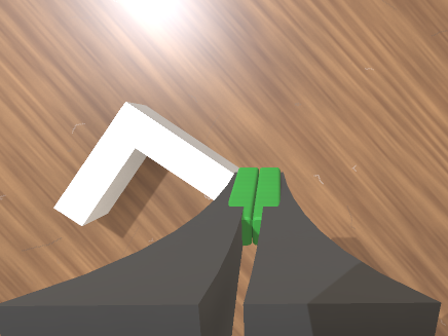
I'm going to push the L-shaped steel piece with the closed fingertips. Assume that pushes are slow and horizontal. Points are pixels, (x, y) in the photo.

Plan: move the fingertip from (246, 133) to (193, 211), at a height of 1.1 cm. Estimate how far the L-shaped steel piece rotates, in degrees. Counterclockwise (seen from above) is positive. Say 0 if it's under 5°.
-46
